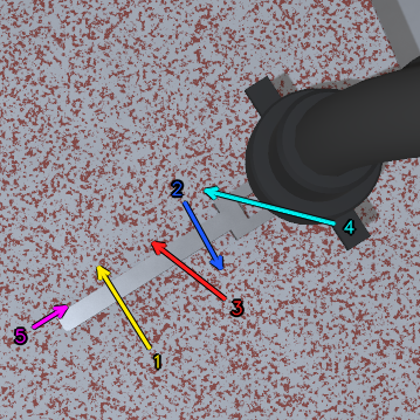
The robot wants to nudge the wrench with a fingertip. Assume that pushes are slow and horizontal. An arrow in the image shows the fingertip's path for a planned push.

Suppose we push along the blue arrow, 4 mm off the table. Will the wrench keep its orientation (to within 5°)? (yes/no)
no
